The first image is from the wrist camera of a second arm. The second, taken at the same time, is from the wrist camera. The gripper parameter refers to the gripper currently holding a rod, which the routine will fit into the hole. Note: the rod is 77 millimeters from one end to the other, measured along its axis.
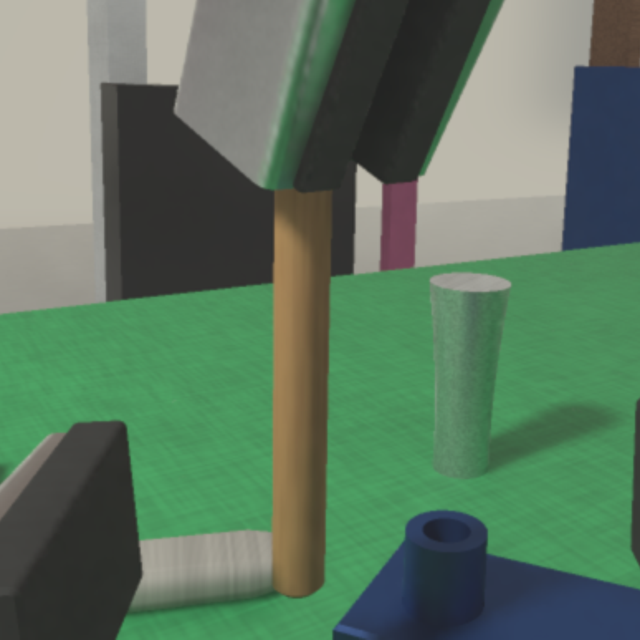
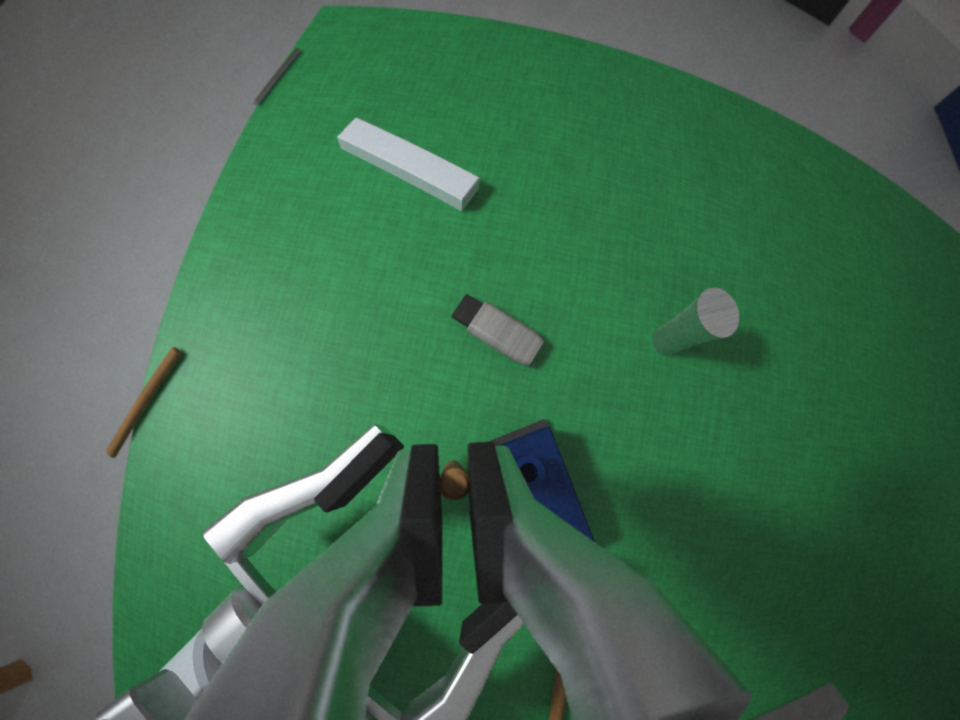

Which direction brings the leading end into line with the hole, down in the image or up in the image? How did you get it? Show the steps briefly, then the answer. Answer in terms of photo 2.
Leading end at (453, 469), hole at (528, 472)
Gap along the axis ≈ 2.1 mm
Pushed straight in, it lands at (453, 469)
Its miss has a component of 4.0 px up in the image
Scale that way ≈ 2.5 px/mm
Offset = 4.0 / 2.5 = 1.6 mm
So: down
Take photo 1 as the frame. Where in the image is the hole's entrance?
(446, 530)
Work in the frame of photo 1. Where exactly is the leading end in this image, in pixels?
(298, 587)
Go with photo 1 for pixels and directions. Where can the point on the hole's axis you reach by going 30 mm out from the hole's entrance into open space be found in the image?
(455, 353)
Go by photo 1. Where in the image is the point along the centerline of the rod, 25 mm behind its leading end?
(300, 416)
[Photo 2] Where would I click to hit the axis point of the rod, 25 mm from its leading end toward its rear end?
(453, 472)
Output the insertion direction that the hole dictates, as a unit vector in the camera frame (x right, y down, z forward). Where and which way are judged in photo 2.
[-0.05, 0.19, 0.98]
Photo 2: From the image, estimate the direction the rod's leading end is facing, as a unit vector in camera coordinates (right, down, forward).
[-0.05, 0.20, 0.98]
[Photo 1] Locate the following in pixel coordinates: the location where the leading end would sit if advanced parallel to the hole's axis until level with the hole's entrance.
(298, 601)
